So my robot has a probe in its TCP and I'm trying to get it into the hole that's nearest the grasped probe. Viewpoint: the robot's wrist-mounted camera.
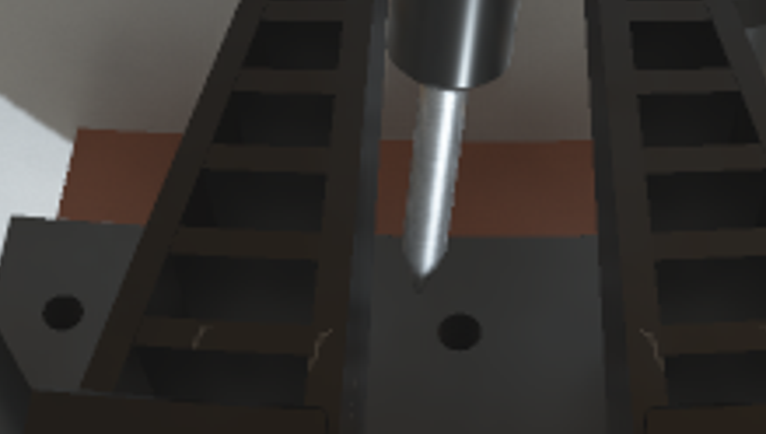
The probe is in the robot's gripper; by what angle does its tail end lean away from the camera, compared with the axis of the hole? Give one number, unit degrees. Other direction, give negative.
15
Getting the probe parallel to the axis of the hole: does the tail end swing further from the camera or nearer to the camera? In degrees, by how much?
15° nearer
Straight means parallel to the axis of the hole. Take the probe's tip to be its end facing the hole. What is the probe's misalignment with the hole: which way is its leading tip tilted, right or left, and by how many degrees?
Left, 8 degrees
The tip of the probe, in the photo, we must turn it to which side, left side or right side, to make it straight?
right
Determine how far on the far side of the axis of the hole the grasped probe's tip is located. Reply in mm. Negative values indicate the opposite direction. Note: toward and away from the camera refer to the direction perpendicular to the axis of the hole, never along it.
-1
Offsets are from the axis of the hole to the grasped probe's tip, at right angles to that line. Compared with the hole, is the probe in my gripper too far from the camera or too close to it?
It's too close to the camera.
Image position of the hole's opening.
[459, 332]
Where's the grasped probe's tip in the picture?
[418, 291]
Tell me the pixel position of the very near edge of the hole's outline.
[460, 350]
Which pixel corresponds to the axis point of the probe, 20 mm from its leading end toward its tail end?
[434, 167]
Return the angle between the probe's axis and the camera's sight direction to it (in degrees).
46
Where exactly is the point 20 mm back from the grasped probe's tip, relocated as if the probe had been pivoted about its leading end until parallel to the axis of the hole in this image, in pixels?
[411, 201]
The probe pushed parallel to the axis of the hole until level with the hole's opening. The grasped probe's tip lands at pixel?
[421, 340]
